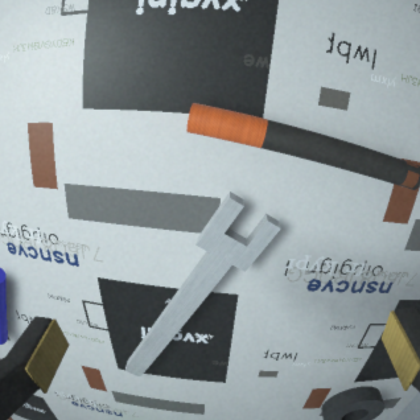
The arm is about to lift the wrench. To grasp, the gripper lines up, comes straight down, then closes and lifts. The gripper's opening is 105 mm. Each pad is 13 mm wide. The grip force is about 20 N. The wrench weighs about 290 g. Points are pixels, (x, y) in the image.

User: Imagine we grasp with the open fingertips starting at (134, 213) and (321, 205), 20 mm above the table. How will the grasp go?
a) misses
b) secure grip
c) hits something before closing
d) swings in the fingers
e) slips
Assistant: a
